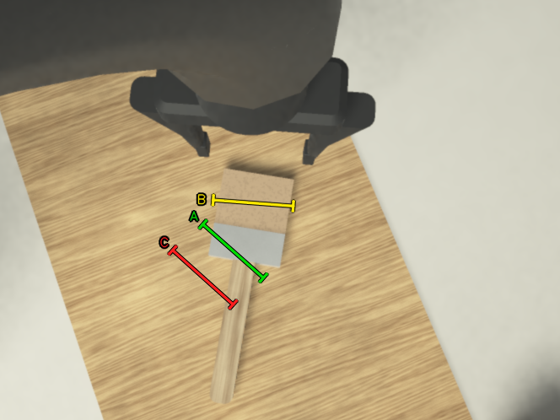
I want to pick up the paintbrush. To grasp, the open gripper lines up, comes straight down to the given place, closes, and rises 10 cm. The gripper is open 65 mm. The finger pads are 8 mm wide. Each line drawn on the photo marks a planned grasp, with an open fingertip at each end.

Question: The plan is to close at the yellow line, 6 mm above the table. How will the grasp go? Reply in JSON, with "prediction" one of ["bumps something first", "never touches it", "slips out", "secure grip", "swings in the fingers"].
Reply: {"prediction": "secure grip"}
